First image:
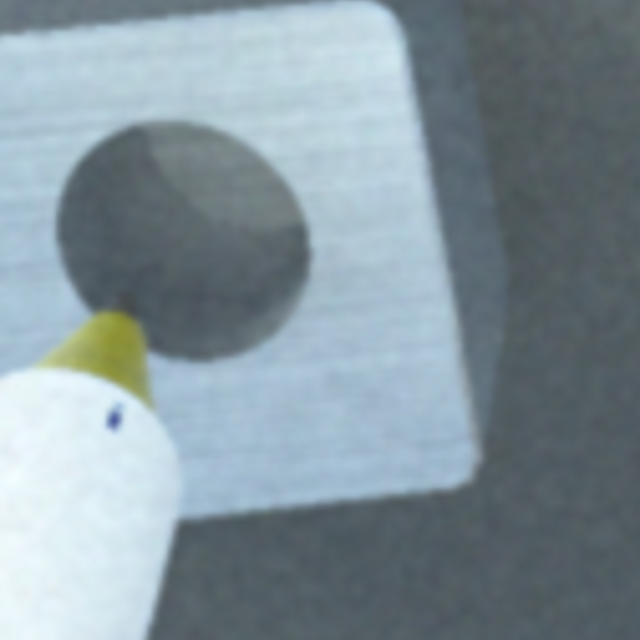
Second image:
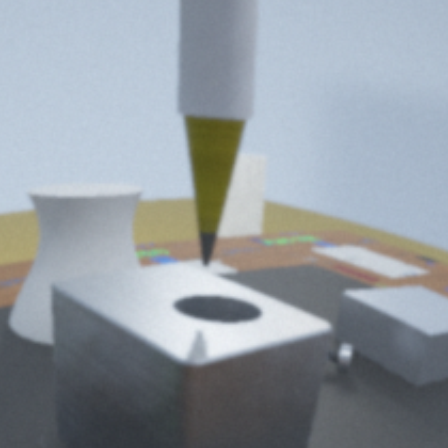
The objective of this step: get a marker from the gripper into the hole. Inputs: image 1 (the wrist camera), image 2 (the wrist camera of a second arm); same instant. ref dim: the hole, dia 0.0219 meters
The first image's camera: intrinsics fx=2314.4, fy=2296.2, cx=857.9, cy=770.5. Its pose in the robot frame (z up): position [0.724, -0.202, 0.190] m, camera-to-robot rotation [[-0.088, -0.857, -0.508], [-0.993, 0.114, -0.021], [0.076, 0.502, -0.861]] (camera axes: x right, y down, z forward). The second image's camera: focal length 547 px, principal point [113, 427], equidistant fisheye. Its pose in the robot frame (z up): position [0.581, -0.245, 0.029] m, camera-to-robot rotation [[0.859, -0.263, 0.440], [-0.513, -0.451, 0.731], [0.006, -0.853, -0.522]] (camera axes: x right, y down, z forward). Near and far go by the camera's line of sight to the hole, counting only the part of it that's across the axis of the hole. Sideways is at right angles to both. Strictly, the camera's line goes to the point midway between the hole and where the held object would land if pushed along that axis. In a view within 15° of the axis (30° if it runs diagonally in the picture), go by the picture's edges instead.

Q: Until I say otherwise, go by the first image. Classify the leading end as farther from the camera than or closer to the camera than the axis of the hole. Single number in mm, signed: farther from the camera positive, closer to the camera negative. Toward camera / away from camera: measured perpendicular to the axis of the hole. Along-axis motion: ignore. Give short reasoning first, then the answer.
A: The first image: leading end at [127, 301], hole at [184, 244]
The second image: leading end at [205, 266], hole at [217, 307]
Let g be the gap along the axis, d the offset away from the first image's camera, and s the offset to the right in the first image
s ≈ -1.6 mm
In the first image it looks 6.7 mm out along the axis: 0.35 g + 0.94 d + 0.01 s = 6.7
In the second image it looks 9.6 mm out along the axis: 0.95 g - 0.01 d - 0.31 s = 9.6
Solving: g = 9.6 mm, d = 3.6 mm
Answer: 3.6
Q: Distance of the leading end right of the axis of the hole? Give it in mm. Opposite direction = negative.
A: -1.6
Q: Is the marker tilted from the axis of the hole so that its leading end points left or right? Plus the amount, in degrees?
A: Left, 4°
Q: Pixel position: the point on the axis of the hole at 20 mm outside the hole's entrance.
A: [140, 319]
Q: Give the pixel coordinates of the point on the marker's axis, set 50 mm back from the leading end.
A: [29, 568]
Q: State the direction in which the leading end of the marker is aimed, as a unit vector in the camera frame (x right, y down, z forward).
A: [-0.14, -0.53, 0.84]
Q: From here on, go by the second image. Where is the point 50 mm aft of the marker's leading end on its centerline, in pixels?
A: [217, 51]
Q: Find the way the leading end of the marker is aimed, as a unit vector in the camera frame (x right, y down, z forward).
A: [0.00, 0.82, 0.58]
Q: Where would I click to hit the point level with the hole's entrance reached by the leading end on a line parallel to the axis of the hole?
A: [203, 304]
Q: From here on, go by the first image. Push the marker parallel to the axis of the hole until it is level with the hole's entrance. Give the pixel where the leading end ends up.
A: [148, 266]
